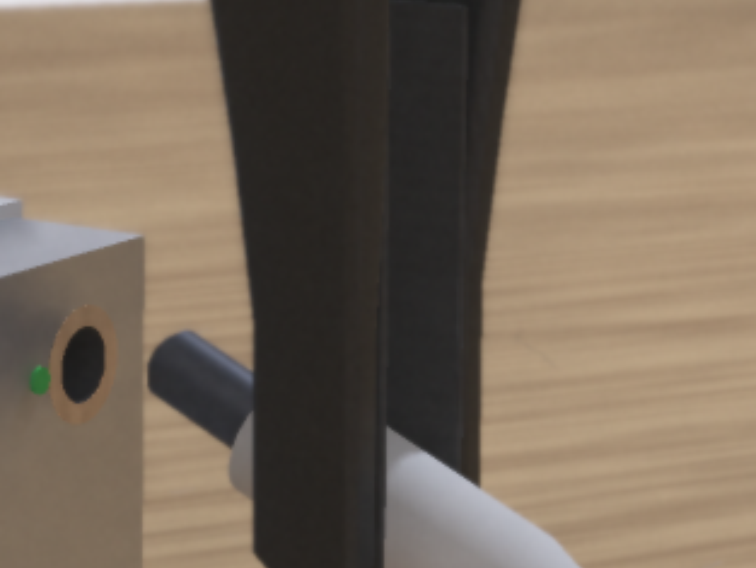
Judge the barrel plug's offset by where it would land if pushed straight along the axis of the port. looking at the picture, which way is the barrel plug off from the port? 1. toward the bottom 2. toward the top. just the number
2
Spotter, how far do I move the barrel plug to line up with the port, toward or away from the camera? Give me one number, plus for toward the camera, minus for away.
+3.3 mm
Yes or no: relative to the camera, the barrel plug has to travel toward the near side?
Yes
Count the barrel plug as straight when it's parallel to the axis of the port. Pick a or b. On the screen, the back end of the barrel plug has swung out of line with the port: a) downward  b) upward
a
